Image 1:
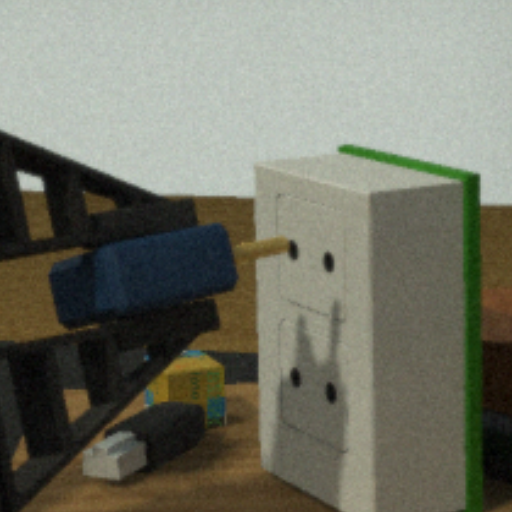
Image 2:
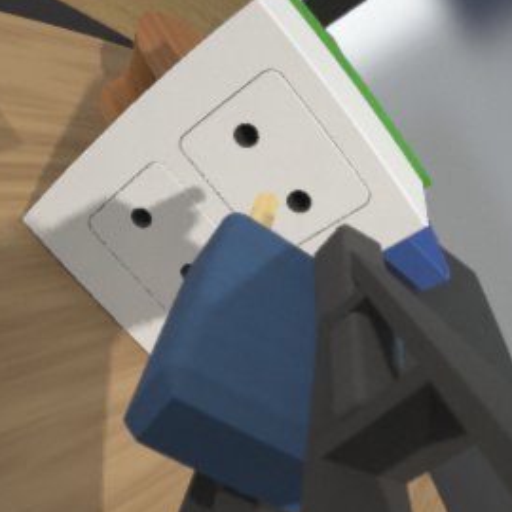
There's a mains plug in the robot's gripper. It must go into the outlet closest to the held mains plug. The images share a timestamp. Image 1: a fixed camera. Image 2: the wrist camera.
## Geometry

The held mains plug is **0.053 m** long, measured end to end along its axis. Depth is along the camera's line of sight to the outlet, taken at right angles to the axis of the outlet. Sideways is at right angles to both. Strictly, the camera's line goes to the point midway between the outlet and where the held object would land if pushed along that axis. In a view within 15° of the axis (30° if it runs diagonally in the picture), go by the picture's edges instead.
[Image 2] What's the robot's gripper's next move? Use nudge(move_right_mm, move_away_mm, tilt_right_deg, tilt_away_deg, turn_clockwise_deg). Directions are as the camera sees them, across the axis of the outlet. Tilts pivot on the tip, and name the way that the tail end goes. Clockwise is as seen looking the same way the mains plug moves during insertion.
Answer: nudge(-11.6, -0.1, -4, -6, 17)
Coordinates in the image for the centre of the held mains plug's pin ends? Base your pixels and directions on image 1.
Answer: (265, 249)
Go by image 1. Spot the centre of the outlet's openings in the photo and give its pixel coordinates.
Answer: (310, 256)
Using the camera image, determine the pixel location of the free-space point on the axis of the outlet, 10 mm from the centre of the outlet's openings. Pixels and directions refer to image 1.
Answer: (277, 261)
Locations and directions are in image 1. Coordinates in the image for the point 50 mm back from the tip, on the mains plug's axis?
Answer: (92, 287)
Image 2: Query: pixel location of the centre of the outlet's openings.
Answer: (273, 168)
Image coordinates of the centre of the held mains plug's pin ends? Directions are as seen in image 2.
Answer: (309, 227)
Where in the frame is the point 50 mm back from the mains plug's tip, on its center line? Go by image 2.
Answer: (264, 449)
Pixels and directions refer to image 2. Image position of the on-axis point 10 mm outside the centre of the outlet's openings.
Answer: (263, 185)
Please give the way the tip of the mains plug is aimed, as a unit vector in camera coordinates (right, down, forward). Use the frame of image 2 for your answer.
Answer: [0.14, -0.67, 0.73]
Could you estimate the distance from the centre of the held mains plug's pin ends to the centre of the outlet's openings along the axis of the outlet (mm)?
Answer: 18.7 mm
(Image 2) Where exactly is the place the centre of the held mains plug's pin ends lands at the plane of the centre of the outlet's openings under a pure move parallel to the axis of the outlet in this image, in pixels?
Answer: (321, 191)
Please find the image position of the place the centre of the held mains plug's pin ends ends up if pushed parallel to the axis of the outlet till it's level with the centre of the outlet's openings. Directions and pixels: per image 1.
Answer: (329, 241)
